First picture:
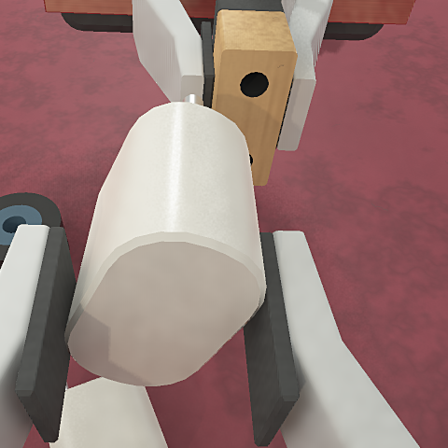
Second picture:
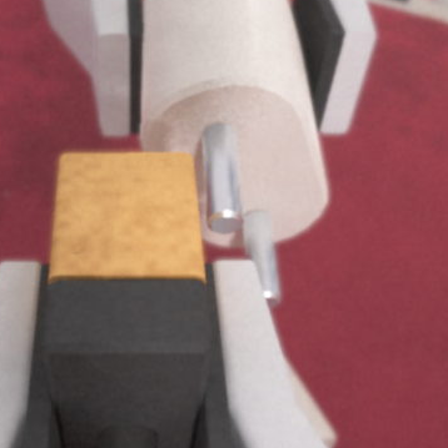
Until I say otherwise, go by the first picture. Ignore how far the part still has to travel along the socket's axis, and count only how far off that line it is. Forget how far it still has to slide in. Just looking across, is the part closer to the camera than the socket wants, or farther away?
farther away
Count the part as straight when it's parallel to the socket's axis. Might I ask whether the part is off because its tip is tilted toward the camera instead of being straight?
No
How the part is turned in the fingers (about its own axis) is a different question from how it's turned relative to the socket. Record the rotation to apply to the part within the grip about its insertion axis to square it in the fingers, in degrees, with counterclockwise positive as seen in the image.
+24°
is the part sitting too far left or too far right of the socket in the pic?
too far left
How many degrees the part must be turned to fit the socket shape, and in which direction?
24° counterclockwise
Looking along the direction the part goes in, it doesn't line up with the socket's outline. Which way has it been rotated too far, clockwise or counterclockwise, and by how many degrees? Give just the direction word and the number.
clockwise 24
